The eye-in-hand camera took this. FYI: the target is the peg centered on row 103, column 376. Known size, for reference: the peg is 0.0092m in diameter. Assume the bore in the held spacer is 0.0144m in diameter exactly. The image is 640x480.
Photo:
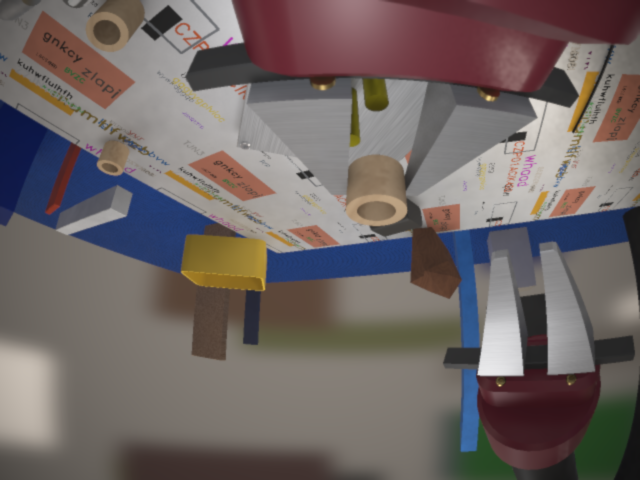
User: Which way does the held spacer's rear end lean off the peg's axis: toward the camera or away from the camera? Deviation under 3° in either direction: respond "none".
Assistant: toward
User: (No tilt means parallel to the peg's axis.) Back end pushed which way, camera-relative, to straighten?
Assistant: Away from the camera.
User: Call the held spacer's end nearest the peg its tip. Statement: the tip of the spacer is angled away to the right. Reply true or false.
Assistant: true
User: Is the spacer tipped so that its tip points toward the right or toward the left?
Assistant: Its tip points toward the right.
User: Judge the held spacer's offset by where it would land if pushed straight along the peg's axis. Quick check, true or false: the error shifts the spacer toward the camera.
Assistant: False
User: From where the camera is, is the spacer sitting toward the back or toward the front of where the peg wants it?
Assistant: back
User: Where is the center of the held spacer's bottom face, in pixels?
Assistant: (375, 172)
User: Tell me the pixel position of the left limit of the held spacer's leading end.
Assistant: (347, 174)
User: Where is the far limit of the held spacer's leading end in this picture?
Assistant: (377, 188)
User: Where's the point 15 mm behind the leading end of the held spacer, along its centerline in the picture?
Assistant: (376, 204)
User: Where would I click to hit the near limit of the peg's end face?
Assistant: (375, 94)
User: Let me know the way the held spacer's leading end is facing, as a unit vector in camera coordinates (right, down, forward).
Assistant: [0.07, -0.91, 0.41]
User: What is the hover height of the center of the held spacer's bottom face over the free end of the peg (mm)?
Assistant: 19.2 mm
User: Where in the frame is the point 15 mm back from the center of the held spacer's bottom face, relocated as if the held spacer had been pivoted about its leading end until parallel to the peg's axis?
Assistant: (377, 206)
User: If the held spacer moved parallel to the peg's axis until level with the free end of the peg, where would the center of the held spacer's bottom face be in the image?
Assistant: (372, 135)
